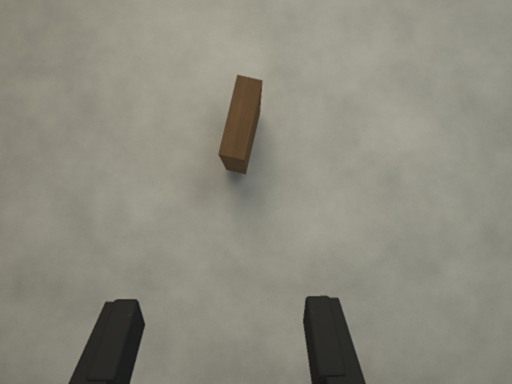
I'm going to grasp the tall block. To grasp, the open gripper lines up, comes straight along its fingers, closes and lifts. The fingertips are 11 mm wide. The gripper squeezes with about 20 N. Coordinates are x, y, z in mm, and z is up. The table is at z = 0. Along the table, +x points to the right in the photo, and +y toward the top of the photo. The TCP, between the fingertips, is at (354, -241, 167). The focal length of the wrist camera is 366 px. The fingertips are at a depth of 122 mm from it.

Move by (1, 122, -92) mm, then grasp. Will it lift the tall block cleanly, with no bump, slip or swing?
No.
